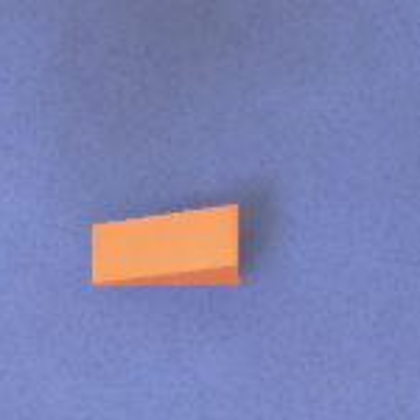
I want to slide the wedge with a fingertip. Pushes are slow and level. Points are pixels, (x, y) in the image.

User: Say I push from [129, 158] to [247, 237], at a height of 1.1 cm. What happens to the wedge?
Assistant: It slides, and turns clockwise by about 20° (seen from above).
